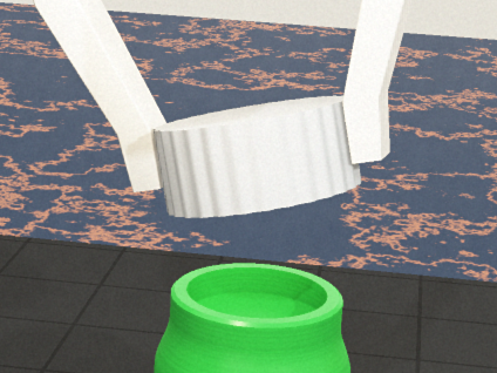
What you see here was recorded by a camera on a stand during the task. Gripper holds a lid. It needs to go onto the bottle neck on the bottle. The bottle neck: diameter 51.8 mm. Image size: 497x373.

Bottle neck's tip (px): [257, 291]
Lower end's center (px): [264, 196]
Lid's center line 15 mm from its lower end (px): [256, 146]
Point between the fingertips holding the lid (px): [260, 172]
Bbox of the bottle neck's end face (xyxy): [174, 263, 338, 323]
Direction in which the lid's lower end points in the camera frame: [0.16, 0.98, 0.12]
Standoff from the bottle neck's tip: 0.0298 m
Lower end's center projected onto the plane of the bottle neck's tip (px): [258, 291]
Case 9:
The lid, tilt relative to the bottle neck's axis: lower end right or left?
Right
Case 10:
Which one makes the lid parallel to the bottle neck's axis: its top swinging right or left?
Right
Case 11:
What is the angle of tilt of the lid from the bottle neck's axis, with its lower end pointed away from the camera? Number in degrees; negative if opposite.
-9
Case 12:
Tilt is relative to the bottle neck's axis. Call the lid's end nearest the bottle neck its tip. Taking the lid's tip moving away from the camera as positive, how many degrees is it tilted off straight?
-9°
